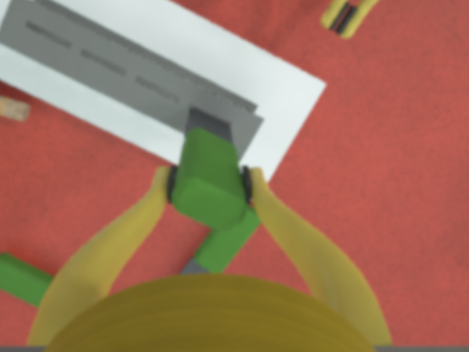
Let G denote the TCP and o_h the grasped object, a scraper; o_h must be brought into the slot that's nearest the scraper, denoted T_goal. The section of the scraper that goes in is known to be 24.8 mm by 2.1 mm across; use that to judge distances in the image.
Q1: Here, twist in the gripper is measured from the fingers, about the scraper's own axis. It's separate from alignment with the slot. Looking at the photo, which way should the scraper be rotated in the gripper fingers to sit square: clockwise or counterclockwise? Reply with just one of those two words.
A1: counterclockwise
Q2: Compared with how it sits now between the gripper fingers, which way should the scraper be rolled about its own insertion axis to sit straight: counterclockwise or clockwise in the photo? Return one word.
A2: counterclockwise
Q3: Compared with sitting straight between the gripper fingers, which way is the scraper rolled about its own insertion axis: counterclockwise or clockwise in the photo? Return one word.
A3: clockwise
